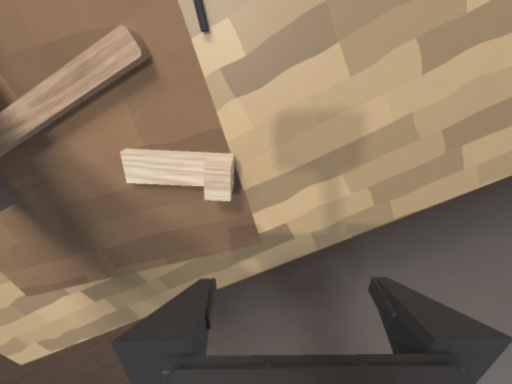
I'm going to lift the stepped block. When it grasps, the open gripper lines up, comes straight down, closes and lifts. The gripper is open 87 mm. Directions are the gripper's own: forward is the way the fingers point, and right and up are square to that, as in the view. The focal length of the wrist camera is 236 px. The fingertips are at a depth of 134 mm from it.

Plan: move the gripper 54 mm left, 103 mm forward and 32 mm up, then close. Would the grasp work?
Yes
